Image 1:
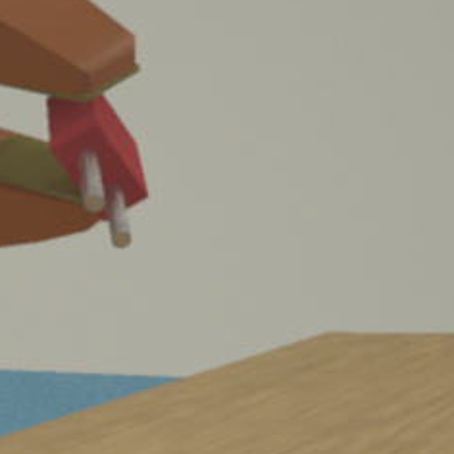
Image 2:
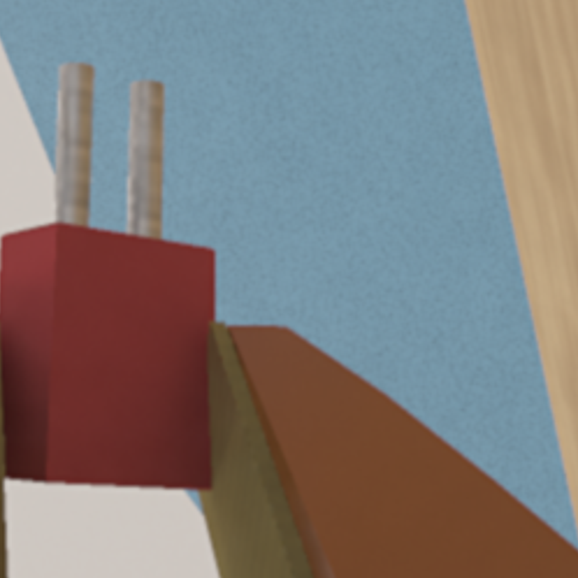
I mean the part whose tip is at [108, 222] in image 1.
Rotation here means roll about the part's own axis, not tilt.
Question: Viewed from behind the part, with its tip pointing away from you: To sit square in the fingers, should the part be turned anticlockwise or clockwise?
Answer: anticlockwise
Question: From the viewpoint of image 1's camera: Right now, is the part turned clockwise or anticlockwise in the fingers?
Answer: anticlockwise
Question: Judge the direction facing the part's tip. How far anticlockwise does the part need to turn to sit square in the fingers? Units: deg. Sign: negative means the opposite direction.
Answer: -29
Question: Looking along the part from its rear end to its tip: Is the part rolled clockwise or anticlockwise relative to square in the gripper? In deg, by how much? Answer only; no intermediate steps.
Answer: clockwise, 29°
